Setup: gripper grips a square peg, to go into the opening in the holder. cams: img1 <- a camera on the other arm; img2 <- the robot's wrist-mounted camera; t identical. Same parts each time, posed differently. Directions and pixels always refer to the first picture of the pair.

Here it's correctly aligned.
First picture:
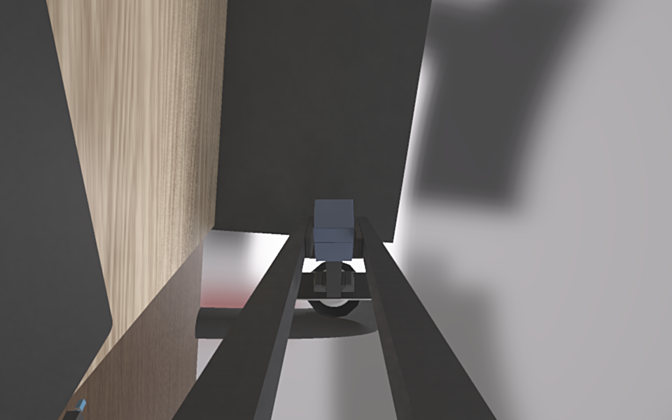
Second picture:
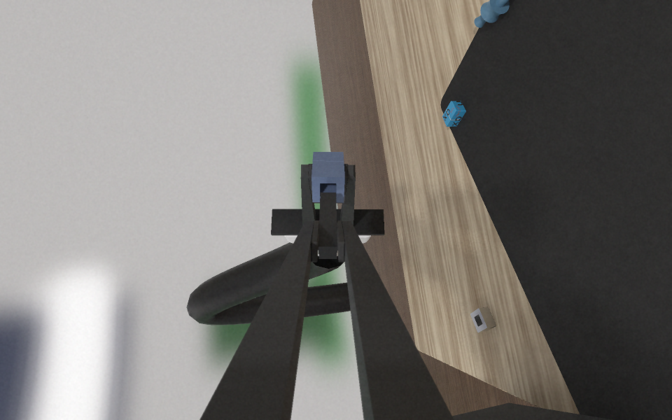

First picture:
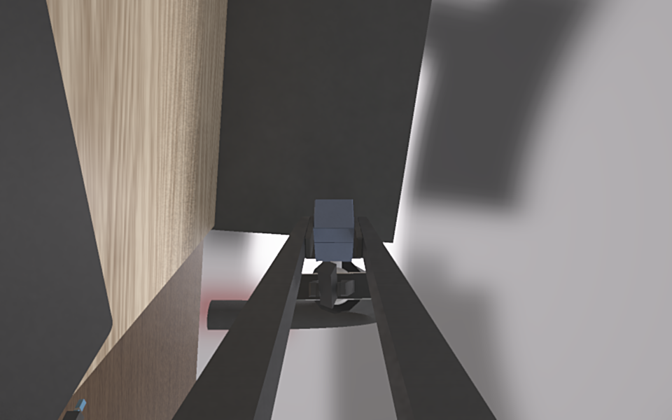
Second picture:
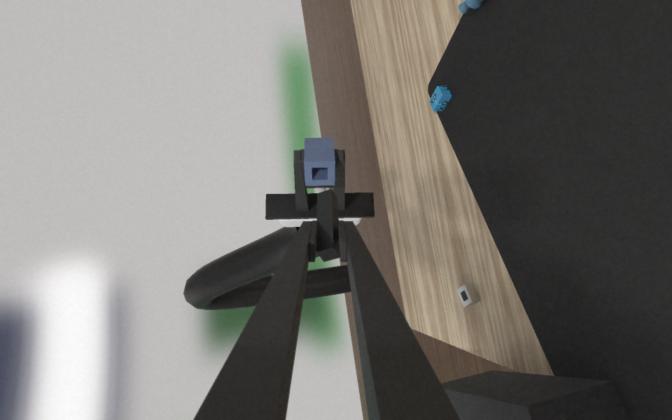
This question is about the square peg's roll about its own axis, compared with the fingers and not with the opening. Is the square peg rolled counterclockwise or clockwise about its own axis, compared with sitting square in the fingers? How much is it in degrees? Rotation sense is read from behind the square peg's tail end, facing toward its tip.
23 degrees counterclockwise
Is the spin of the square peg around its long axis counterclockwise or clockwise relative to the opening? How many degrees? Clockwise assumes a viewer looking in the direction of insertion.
23 degrees counterclockwise
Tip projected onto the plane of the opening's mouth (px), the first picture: (326, 242)

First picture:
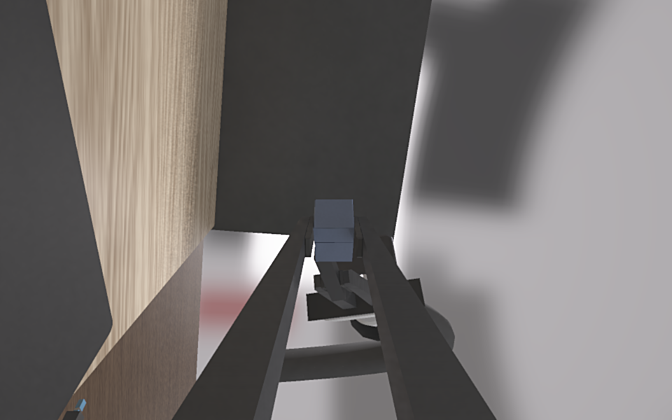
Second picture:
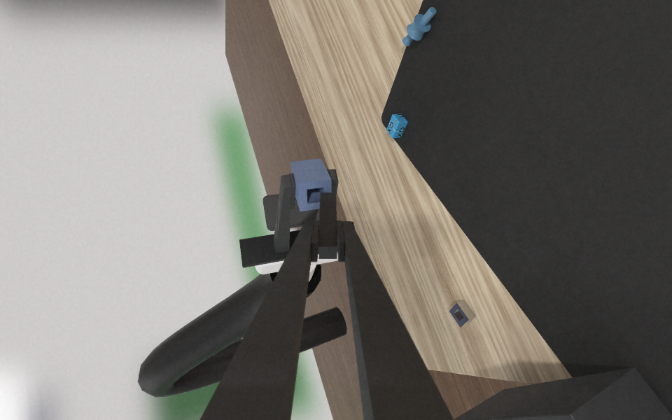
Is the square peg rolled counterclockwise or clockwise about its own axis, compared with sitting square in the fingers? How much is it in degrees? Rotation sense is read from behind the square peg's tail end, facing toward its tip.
0 degrees
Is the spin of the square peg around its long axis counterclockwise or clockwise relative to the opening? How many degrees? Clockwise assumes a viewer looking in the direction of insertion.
0 degrees
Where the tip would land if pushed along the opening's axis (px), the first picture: (321, 248)
